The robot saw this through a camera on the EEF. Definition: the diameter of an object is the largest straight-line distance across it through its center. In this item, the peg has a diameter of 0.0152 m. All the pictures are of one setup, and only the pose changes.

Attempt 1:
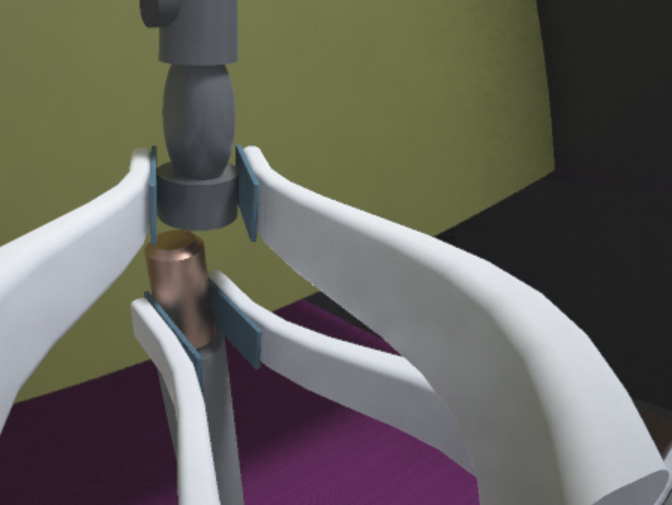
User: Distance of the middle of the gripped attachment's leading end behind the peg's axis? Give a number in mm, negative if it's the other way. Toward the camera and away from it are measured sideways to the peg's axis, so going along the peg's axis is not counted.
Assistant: 2
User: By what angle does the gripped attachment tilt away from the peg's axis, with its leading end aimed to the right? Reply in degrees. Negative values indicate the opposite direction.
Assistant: -7
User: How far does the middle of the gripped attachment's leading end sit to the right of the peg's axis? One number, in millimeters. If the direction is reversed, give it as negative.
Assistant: 7
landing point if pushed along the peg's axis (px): (199, 232)

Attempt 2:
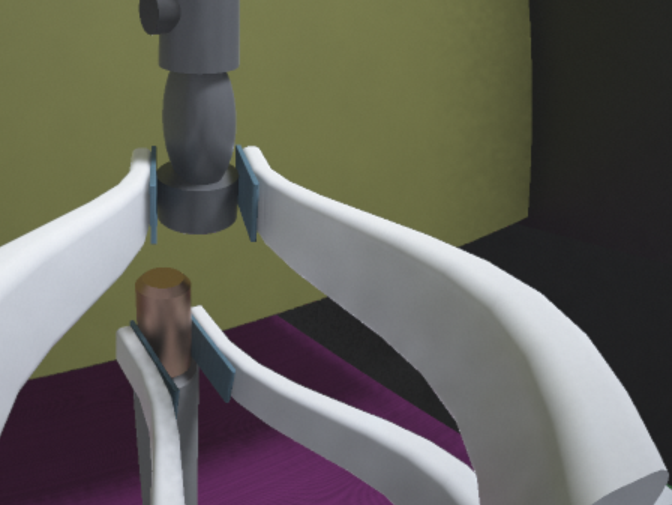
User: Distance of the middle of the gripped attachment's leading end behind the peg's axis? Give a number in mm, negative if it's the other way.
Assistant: -2
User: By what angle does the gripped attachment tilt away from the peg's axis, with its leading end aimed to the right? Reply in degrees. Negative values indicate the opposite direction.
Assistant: 0
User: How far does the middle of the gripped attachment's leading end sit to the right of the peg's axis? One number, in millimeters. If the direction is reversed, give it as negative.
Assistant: 9
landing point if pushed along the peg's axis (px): (196, 280)

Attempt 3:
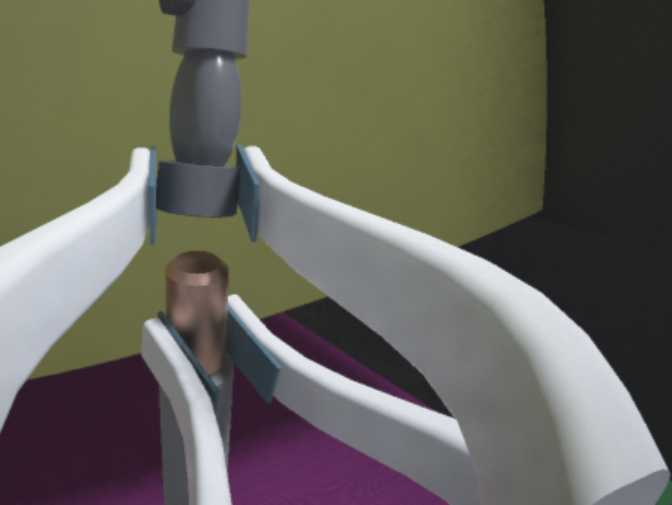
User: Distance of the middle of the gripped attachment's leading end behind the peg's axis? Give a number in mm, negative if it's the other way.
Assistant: 10
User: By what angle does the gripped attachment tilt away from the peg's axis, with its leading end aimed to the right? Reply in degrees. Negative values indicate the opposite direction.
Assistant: -4
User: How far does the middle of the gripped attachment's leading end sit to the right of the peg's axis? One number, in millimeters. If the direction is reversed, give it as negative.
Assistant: 0
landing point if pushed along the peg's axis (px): (195, 242)

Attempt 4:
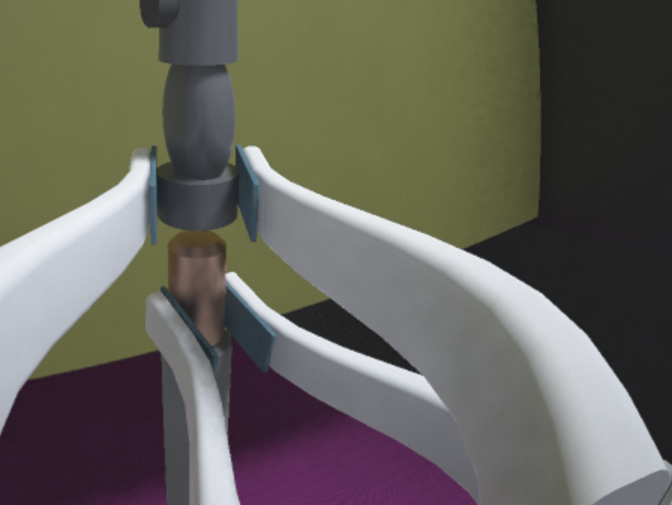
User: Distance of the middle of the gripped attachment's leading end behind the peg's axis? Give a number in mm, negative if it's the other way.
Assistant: 0
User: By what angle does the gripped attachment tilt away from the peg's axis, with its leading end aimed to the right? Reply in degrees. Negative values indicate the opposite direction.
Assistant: 0
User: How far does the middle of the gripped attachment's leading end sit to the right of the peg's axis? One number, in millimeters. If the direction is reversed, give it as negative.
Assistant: 0
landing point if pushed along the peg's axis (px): (197, 237)

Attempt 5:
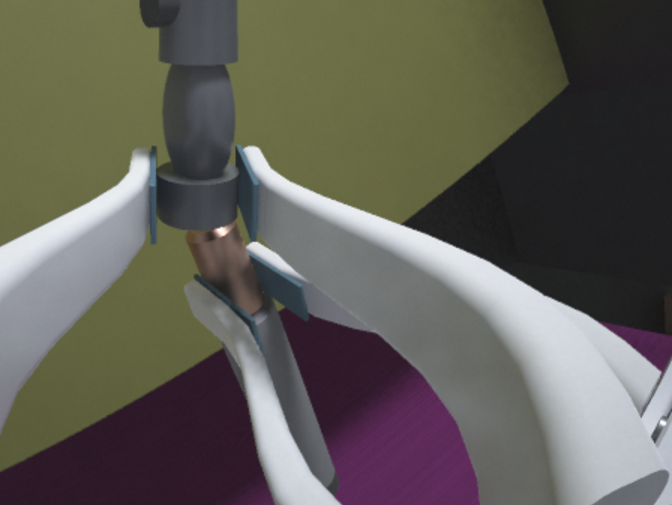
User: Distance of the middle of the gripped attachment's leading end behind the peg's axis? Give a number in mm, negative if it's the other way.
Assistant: -15
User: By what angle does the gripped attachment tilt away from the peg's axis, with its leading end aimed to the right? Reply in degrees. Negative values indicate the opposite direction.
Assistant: -20
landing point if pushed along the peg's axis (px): (210, 247)
